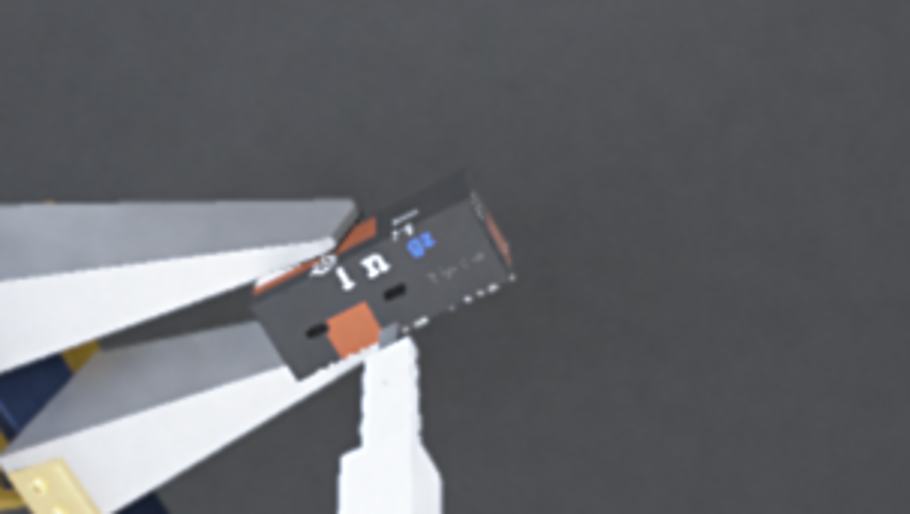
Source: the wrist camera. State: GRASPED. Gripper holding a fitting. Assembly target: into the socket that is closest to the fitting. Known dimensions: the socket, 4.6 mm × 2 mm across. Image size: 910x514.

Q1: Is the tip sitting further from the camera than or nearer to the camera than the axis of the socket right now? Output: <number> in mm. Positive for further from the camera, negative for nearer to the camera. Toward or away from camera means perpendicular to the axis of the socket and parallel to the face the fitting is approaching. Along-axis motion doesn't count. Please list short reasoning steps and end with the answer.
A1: Tip at (390, 329), socket at (395, 292)
Gap along the axis ≈ 16.9 mm
Pushed straight in, it lands at (390, 285)
Its miss has a component of 7.5 px nearer to the camera
Scale that way ≈ 5.3 px/mm
Offset = 7.5 / 5.3 = 1.4 mm
Answer: -1.4
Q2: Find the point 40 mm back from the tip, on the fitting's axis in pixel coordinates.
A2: (390, 476)
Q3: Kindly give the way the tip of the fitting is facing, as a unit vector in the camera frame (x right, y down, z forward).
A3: [0.01, -0.29, 0.96]
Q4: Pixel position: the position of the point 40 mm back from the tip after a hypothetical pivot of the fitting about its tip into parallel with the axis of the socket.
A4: (389, 474)
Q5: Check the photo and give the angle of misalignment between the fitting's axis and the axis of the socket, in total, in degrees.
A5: 1 deg
